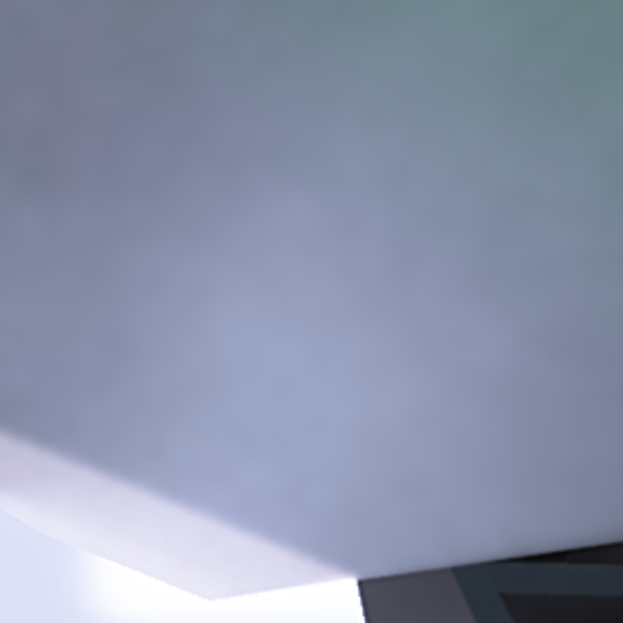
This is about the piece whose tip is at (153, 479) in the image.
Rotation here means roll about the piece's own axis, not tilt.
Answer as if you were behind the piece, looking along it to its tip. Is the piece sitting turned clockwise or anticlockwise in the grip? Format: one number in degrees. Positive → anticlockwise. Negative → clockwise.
-20
